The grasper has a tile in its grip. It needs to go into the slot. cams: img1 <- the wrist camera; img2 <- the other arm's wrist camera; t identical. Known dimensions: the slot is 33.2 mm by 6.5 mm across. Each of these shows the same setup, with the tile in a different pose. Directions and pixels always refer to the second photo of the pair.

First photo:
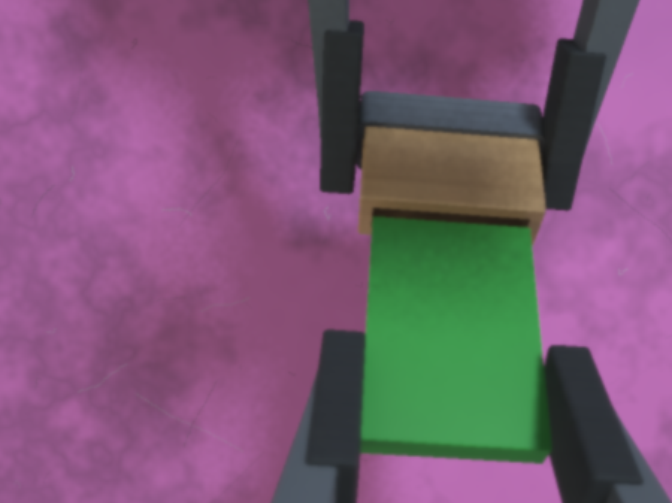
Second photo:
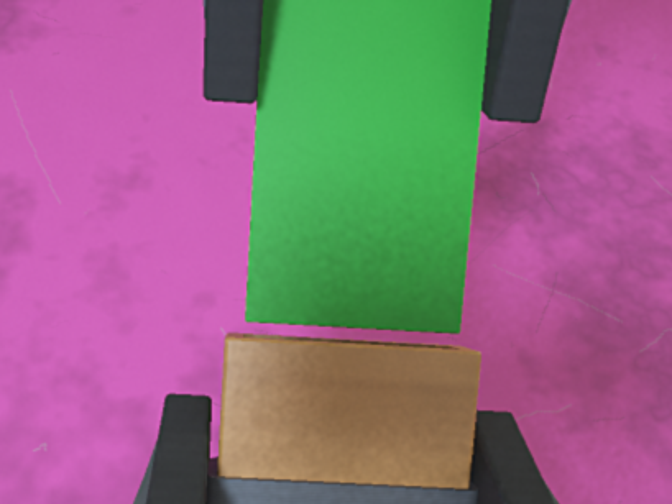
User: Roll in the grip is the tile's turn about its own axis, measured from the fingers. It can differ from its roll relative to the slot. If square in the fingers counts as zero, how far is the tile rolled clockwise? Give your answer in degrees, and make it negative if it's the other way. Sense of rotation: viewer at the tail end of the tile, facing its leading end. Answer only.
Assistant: 0
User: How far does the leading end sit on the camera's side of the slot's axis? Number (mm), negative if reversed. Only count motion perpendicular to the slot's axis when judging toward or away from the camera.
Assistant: 0
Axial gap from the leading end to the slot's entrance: 2 mm

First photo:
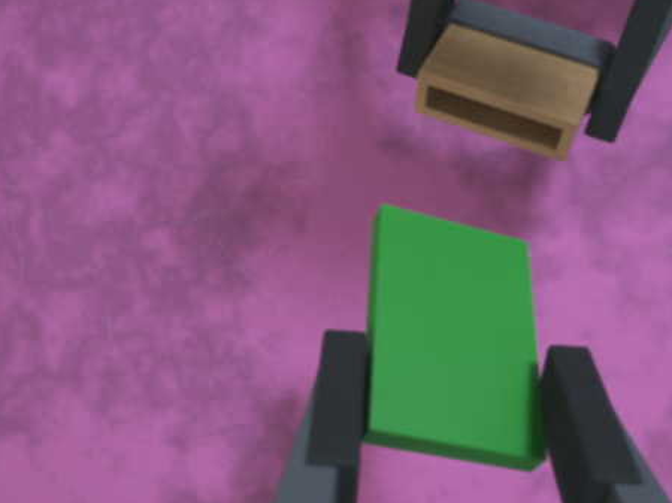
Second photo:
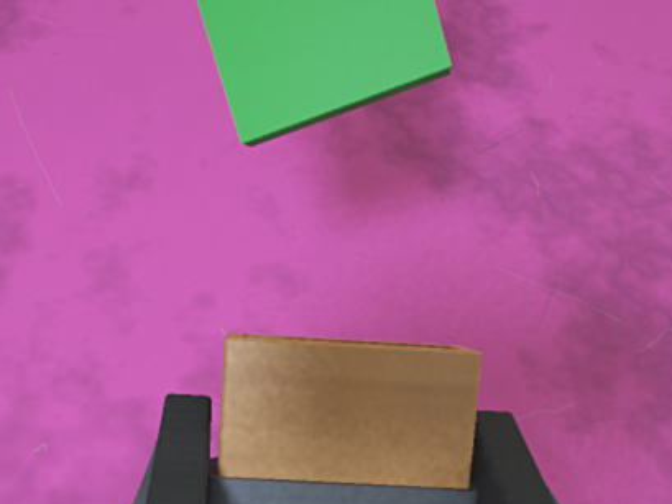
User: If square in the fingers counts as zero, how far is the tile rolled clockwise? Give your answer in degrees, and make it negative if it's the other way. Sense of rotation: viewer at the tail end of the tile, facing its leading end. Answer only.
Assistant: 15
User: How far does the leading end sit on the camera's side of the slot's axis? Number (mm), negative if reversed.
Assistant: -2
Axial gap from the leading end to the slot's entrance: 35 mm

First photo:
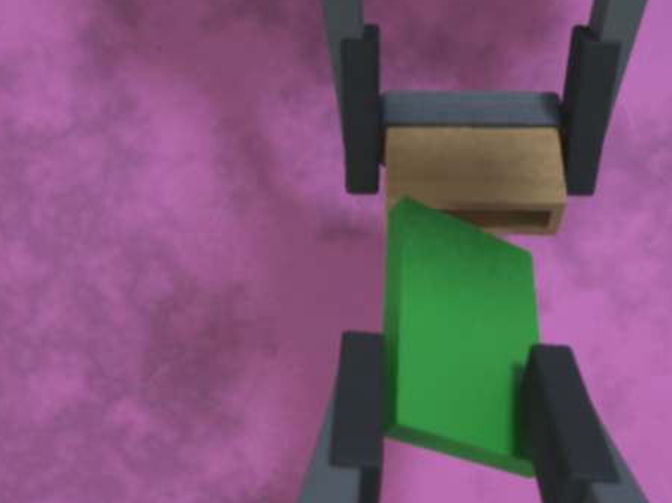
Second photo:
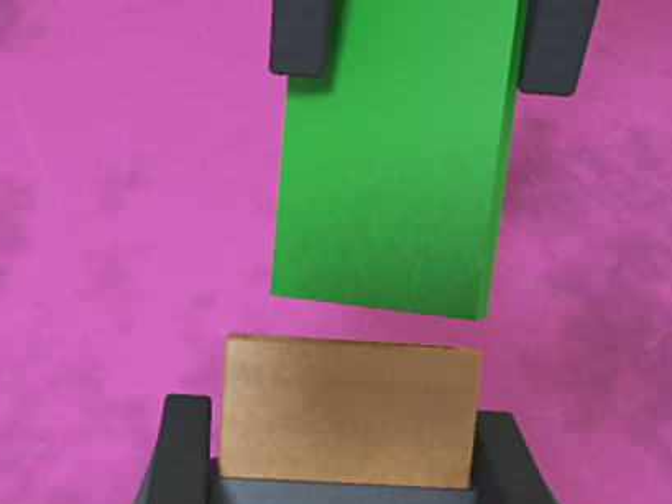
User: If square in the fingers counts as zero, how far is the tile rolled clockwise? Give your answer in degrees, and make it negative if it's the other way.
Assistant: 27
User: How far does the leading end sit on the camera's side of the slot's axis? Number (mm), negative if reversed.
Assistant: 2
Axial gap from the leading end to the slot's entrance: 6 mm

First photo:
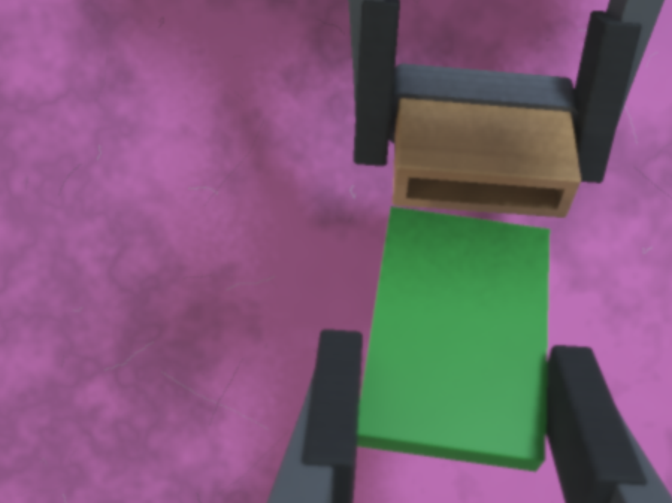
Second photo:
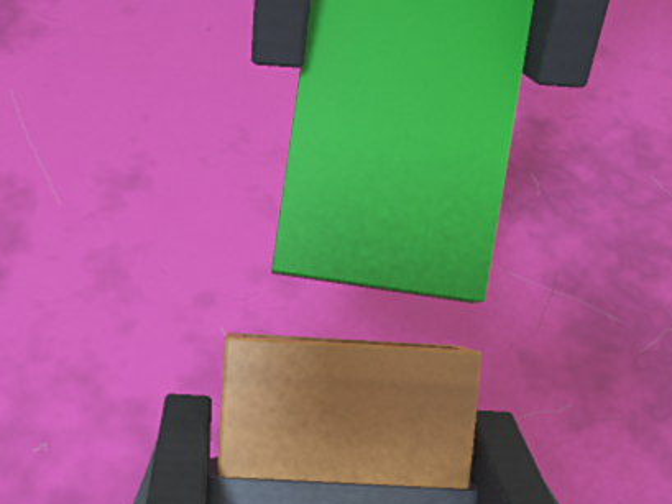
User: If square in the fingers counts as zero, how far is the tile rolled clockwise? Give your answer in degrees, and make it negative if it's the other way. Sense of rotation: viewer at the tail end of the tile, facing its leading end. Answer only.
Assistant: 0
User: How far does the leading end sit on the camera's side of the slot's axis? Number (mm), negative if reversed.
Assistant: -1
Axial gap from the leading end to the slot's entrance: 9 mm

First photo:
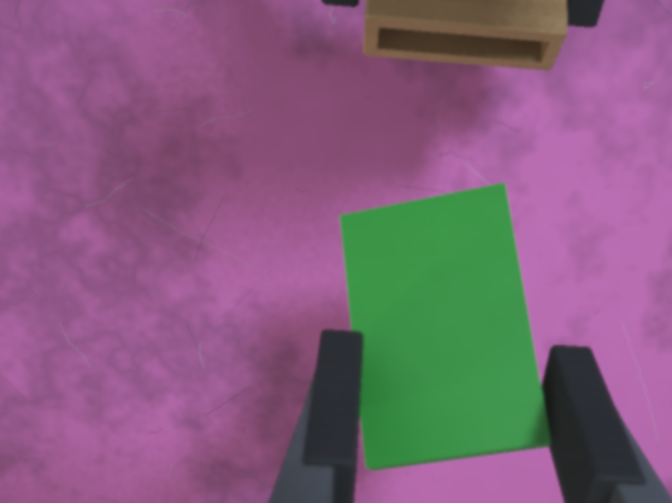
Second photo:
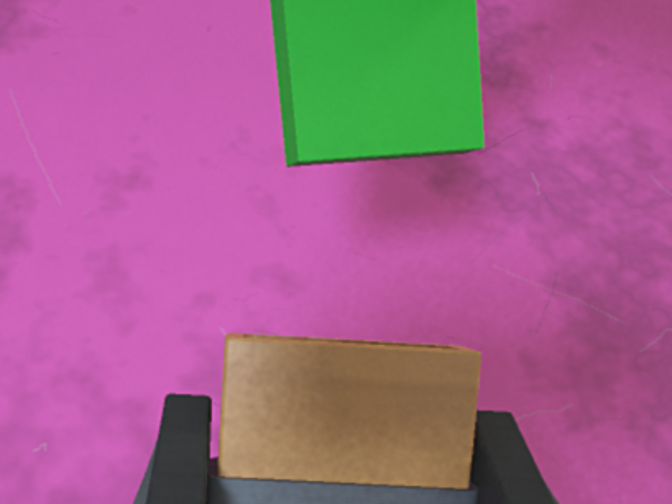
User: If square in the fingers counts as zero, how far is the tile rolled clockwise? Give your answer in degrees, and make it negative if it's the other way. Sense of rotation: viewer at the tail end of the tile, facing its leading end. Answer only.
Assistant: -15
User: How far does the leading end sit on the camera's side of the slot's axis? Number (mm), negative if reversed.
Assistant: -11
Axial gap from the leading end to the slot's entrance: 30 mm
